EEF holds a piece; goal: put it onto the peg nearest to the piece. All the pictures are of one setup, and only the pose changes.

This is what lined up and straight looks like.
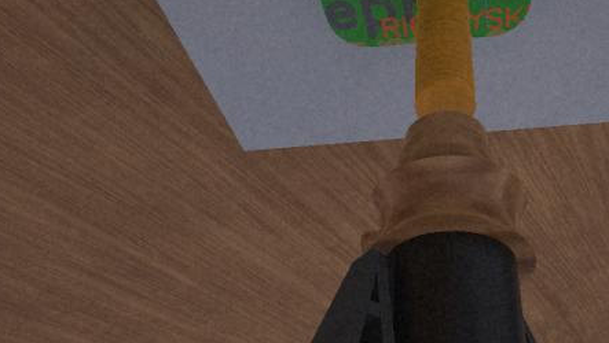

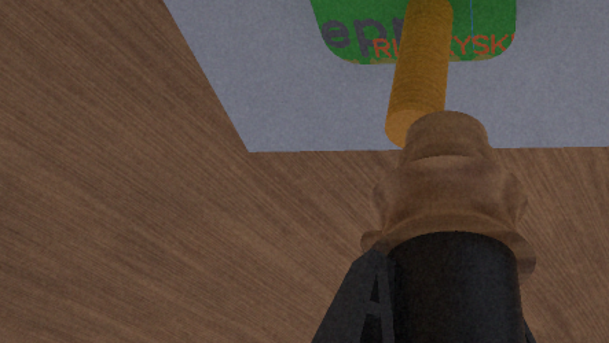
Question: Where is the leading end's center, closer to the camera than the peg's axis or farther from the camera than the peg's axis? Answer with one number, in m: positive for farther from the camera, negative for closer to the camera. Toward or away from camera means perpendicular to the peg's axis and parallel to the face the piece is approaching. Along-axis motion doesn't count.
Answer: -0.0100
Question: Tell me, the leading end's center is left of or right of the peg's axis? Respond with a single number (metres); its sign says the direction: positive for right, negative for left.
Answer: 0.0081
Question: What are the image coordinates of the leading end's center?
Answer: (446, 140)
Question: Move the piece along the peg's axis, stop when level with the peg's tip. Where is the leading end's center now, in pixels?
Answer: (449, 105)

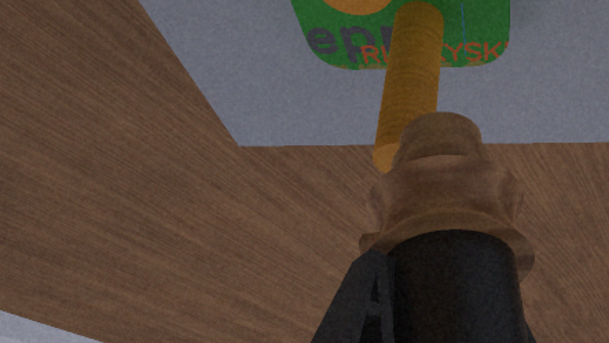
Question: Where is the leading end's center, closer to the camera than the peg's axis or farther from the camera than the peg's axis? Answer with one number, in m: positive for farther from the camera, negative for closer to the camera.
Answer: -0.0117
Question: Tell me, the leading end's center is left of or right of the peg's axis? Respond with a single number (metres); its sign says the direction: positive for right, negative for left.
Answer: 0.0085
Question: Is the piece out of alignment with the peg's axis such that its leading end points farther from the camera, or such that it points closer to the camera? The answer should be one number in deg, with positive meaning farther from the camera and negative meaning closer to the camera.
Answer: 7
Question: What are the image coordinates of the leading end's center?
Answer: (440, 141)
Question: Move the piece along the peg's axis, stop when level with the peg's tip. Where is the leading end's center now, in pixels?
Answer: (440, 135)

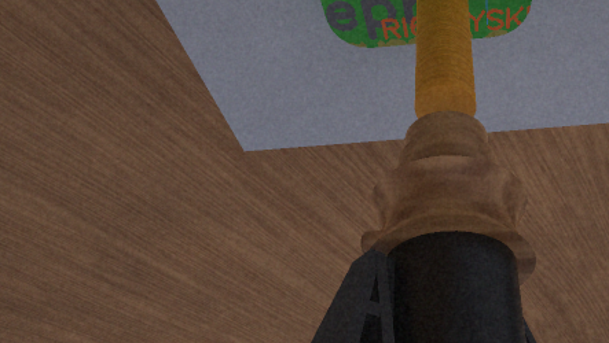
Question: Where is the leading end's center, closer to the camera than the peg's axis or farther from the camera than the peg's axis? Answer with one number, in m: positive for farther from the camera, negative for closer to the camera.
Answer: 0.0000
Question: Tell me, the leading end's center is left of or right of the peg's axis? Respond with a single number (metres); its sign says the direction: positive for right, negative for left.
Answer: 0.0000
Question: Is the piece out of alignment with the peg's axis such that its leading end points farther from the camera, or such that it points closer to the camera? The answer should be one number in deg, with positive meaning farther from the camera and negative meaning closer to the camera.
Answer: 0
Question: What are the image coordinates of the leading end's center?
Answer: (446, 140)
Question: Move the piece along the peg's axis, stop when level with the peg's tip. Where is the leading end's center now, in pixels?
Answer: (445, 108)

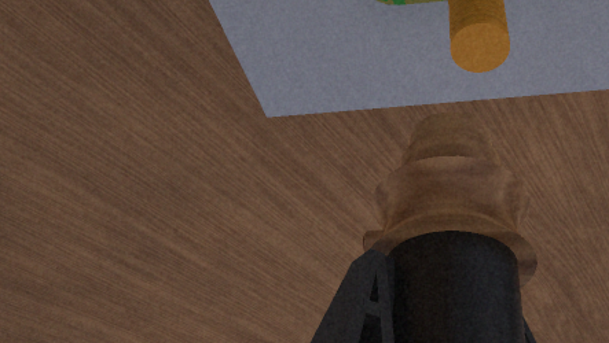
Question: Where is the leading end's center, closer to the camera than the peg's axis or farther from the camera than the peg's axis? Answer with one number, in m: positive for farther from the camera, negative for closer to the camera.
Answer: 0.0059
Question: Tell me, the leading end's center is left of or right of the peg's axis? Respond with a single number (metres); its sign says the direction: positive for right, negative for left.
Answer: -0.0085
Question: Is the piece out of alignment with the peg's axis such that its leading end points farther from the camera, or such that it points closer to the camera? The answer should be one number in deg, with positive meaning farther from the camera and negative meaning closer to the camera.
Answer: 1
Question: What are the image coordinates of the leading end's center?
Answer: (450, 141)
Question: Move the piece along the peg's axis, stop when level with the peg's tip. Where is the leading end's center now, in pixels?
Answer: (447, 70)

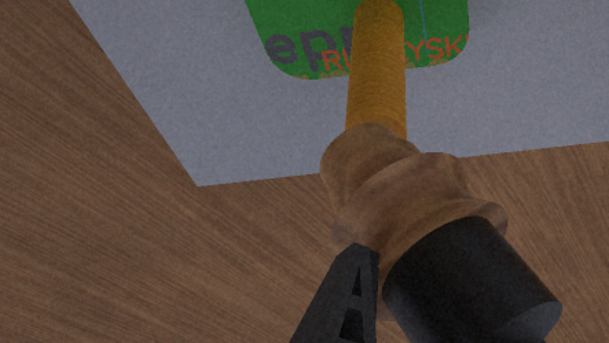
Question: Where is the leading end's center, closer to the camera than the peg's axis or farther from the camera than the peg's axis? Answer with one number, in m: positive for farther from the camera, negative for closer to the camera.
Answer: -0.0027
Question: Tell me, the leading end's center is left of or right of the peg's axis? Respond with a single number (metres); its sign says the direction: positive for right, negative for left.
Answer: -0.0038
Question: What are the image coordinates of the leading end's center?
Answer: (358, 156)
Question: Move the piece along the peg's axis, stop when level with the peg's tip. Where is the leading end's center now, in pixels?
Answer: (359, 128)
